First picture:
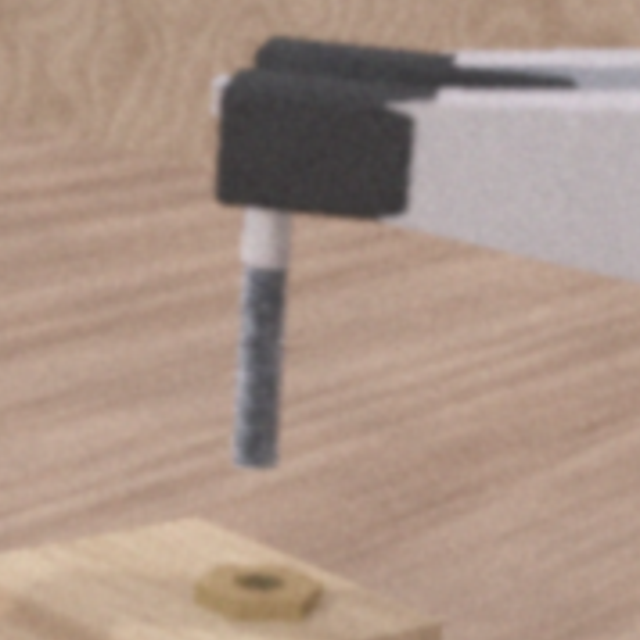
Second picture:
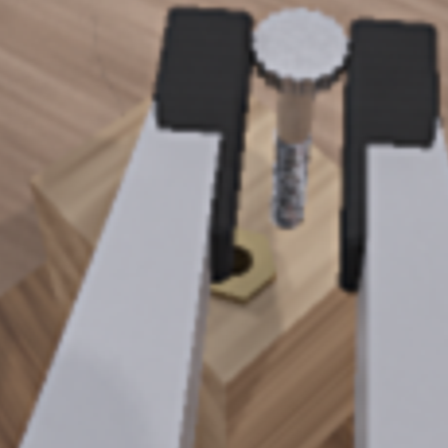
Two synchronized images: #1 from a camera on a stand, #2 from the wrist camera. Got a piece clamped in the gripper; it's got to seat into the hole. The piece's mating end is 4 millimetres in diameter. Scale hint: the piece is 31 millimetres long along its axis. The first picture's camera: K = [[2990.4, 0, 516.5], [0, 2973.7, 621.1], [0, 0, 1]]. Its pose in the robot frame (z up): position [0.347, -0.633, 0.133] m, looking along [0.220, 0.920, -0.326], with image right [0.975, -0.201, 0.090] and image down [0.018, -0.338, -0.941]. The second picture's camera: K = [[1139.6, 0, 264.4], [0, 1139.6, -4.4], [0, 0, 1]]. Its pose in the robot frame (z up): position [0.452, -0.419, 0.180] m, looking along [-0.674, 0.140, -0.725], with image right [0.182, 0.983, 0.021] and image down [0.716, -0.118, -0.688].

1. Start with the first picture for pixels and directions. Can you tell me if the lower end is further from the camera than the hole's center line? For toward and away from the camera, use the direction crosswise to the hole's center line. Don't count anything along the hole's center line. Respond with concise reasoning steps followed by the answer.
The first picture: lower end at (255, 464), hole at (259, 582)
The second picture: lower end at (287, 216), hole at (235, 260)
Let g be the gap along the axis, d the offset away from the first picture's camera, and s the offset to the right in the first picture
s ≈ -1.0 mm
In the first picture it looks 9.5 mm out along the axis: 0.95 g + 0.32 d = 9.5
In the second picture it looks 6.1 mm across the axis (right is positive): 1.0 d + 0.03 s = 6.1
Solving: g = 7.9 mm, d = 6.1 mm
Answer: yes
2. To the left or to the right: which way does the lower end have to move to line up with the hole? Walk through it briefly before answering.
Lower end at (255, 464), hole at (259, 582)
Gap along the axis ≈ 8.0 mm
Pushed straight in, it lands at (248, 557)
Its miss has a component of 12.3 px to the left
Scale that way ≈ 12.35 px/mm
Offset = 12.3 / 12.35 = 1.0 mm
Answer: right
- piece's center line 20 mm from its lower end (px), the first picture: (268, 223)
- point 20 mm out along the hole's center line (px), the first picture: (275, 341)
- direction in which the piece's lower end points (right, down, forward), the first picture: [-0.08, 0.94, 0.32]
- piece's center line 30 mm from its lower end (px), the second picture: (299, 49)
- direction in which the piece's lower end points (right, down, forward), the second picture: [-0.03, 0.70, 0.72]
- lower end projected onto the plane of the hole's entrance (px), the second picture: (284, 252)
